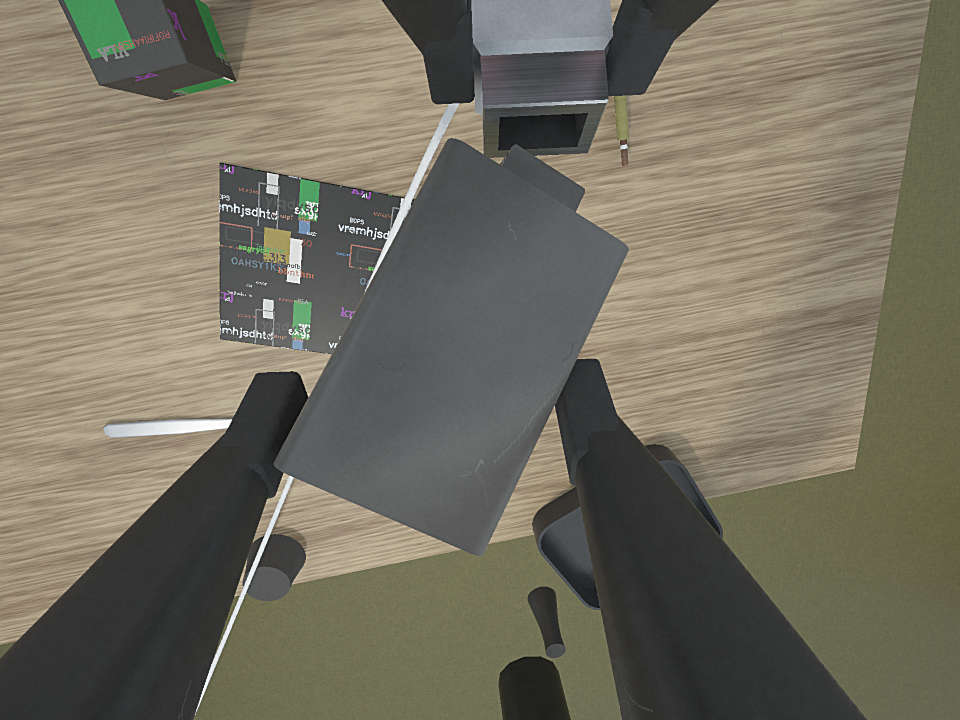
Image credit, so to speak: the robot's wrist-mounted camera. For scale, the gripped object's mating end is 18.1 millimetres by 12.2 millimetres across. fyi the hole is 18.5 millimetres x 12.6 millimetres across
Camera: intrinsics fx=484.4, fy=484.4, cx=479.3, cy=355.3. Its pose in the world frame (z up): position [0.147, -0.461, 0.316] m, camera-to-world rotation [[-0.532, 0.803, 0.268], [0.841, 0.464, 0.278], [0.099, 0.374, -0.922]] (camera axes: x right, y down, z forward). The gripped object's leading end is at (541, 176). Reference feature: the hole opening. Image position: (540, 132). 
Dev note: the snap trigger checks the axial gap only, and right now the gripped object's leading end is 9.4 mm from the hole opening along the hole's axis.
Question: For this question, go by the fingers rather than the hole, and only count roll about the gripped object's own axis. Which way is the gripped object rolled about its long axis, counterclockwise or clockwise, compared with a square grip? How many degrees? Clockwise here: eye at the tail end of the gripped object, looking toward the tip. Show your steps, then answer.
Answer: Across its tip, its midline runs from (507, 155) to (573, 196)
Square in the fingers, that would run from (506, 160) to (576, 192)
So it's rolled about 16° clockwise
Answer: Clockwise, 16°

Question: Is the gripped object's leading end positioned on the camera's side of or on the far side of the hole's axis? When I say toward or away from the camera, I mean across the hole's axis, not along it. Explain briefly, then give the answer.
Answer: Tip at (541, 176), hole at (540, 132)
Gap along the axis ≈ 9.4 mm
Pushed straight in, it lands at (538, 136)
Its miss has a component of 3.7 px away from the camera
Scale that way ≈ 2.59 px/mm
Offset = 3.7 / 2.59 = 1.4 mm
Answer: Far side

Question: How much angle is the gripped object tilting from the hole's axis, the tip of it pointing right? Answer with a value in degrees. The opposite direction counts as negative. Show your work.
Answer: Tip at (541, 176)
50 mm back along its center line: (438, 378)
If it were straight, that would be at (555, 403)
The difference has a component of 114.1 px left
At about 4.75 px/mm, that's 114.1 / 4.75 = 24.0 mm
Its tail end leans asin(24.0 / 50) = 29° that way, so its tip points right
Answer: 29

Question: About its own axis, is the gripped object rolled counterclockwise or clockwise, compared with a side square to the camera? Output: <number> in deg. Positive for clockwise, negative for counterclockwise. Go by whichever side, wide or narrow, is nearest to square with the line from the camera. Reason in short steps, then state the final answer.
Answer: Across its tip, its midline runs from (507, 155) to (573, 196)
Square to the camera, that would run from (506, 157) to (575, 194)
So it's rolled about 9° clockwise
Answer: 9

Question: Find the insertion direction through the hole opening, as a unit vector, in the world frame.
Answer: [-0.74, -0.46, -0.50]

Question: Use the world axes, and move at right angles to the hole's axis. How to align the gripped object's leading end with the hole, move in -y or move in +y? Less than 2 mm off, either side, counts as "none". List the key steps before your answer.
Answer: Move right ≈ 0.5 mm, along [-0.61, 0.76, 0.21]
Move away from the camera ≈ -1.4 mm, along [0.28, 0.46, -0.84]
y: 0.5 × 0.76 + -1.4 × 0.46 = -0.3 mm
Answer: none

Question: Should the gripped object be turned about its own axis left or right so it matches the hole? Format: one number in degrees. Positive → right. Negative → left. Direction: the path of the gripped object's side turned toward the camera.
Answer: -16

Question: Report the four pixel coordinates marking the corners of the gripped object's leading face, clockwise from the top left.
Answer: (515, 144), (584, 188), (563, 204), (500, 165)

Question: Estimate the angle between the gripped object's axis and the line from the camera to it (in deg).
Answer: 63°
